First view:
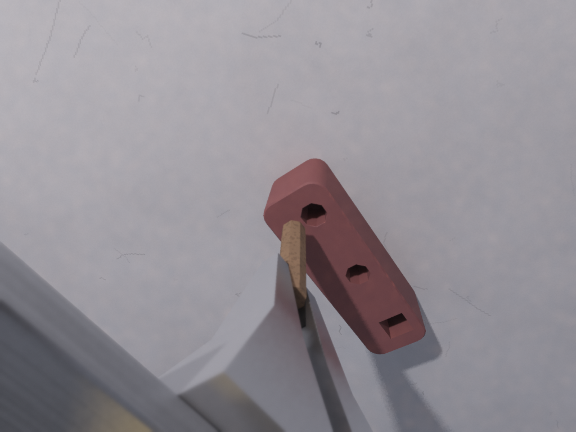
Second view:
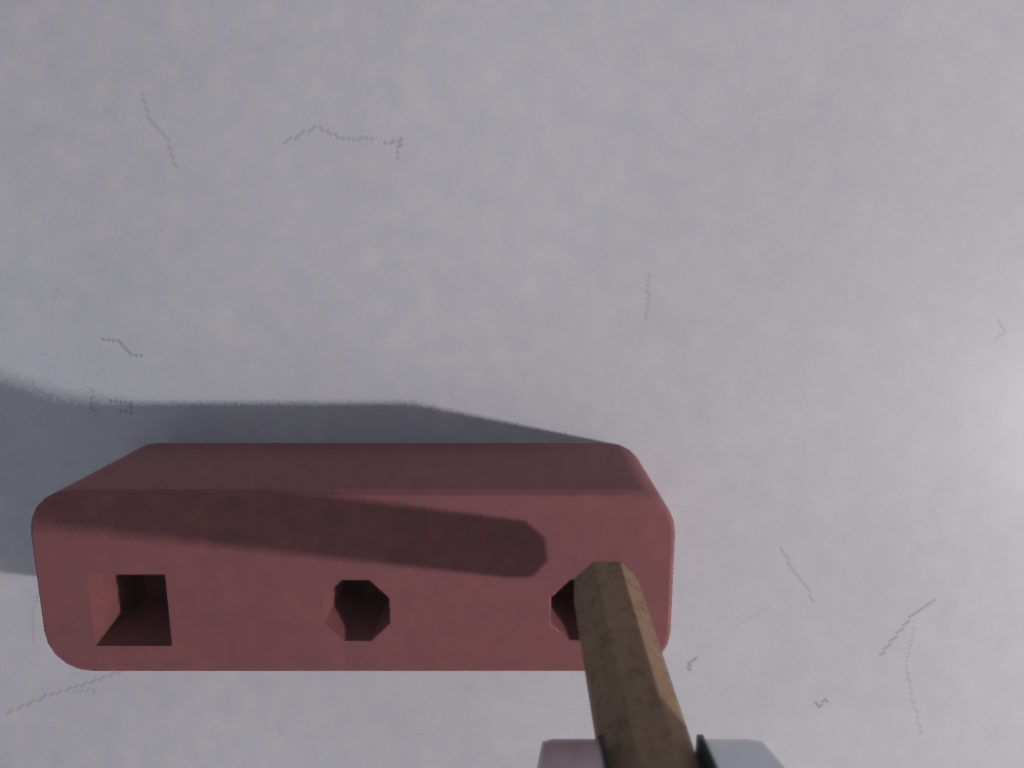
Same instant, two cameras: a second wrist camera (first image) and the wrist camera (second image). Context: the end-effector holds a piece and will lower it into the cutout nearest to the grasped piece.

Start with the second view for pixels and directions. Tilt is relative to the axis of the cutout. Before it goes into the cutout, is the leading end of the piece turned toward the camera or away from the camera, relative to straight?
toward
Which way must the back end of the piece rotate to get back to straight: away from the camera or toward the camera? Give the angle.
Toward the camera, 4°
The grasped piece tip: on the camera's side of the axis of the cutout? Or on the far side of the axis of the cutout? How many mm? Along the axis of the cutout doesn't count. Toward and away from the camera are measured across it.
camera's side, 7.7 mm
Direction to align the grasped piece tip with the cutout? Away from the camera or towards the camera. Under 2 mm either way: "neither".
away
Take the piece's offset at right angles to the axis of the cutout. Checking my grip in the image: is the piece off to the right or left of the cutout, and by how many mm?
Right, 4.2 mm
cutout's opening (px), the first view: (313, 215)
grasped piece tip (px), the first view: (293, 230)
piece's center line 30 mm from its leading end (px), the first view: (292, 270)
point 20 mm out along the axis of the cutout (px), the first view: (311, 239)
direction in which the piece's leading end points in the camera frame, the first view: [0.03, -0.44, 0.90]
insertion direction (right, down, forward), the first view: [0.10, -0.48, 0.87]
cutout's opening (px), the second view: (583, 610)
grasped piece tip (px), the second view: (605, 589)
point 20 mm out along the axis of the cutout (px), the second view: (598, 682)
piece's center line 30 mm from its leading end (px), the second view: (640, 737)
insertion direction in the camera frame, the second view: [0.00, -0.19, 0.98]
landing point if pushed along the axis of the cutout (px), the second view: (598, 563)
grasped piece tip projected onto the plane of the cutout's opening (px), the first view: (295, 220)
